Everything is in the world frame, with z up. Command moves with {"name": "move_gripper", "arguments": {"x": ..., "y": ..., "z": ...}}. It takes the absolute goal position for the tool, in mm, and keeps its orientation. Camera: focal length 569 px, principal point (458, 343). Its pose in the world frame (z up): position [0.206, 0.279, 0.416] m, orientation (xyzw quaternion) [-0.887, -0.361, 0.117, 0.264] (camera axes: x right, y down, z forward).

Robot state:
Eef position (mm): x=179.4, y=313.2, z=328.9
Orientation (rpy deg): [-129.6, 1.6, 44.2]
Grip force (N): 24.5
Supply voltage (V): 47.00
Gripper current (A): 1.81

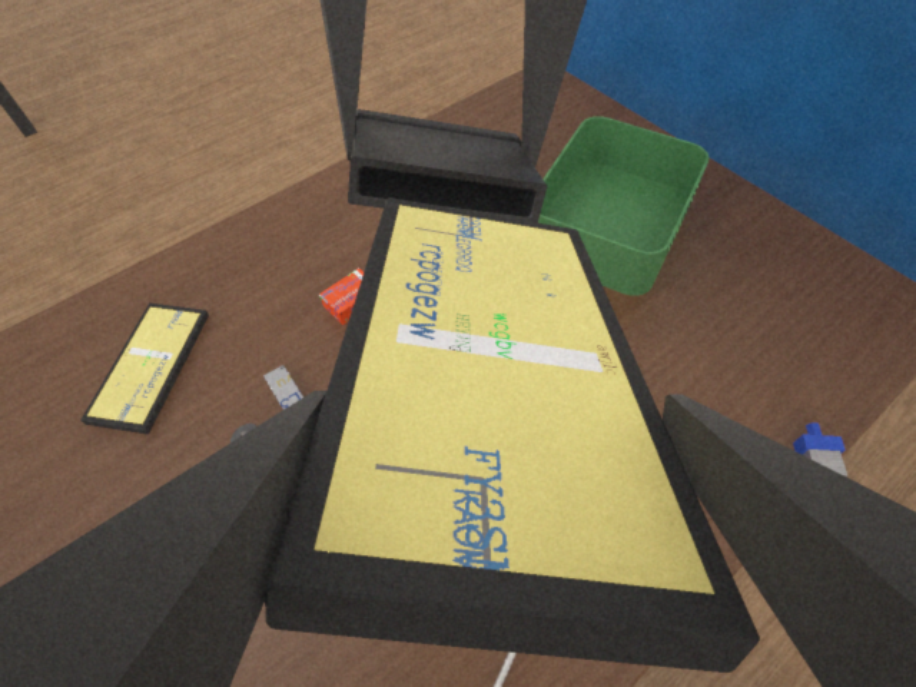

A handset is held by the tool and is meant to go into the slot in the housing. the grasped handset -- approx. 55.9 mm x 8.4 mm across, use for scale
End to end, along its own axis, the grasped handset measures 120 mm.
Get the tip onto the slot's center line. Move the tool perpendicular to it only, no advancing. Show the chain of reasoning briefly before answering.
Now at x=179.4, y=313.2, z=328.9
Move by x=-5.1, y=-5.2, z=2.0
x: 179.4 - 5.1 = 174.3
y: 313.2 - 5.2 = 308.0
z: 328.9 + 2.0 = 330.9
Answer: {"name": "move_gripper", "arguments": {"x": 174.3, "y": 308.0, "z": 330.9}}
